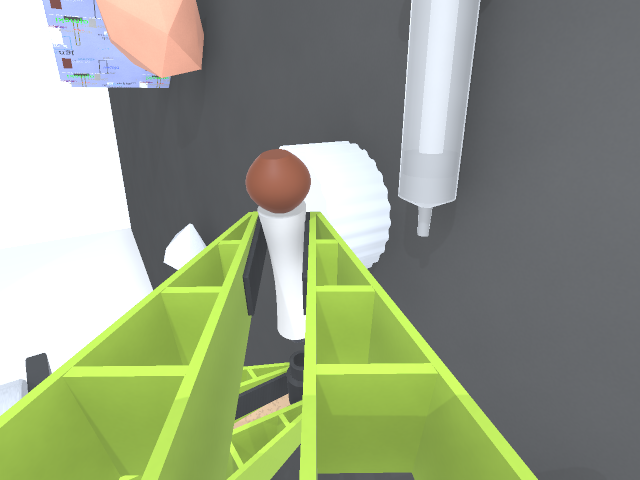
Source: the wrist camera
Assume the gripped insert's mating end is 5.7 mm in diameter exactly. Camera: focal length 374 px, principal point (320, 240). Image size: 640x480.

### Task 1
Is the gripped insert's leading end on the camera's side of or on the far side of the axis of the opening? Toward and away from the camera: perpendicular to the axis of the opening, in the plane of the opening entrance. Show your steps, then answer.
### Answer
Leading end at (298, 336), opening at (301, 359)
Gap along the axis ≈ 15.7 mm
Pushed straight in, it lands at (300, 367)
Its miss has a component of 8.1 px towards the camera
Scale that way ≈ 2.3 px/mm
Offset = 8.1 / 2.3 = 3.5 mm
So: camera's side

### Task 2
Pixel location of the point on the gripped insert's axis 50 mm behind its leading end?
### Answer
(280, 200)

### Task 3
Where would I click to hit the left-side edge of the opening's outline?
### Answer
(293, 360)

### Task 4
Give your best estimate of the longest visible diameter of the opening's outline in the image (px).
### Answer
17 px

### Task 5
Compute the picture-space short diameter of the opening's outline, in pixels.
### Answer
13 px

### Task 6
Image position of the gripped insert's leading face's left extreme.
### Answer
(289, 337)

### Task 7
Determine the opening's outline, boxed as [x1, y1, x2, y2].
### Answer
[293, 352, 310, 366]

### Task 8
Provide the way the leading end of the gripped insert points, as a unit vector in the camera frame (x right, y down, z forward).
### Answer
[0.06, 0.84, 0.54]

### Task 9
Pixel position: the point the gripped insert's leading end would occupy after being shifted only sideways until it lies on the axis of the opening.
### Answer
(299, 328)
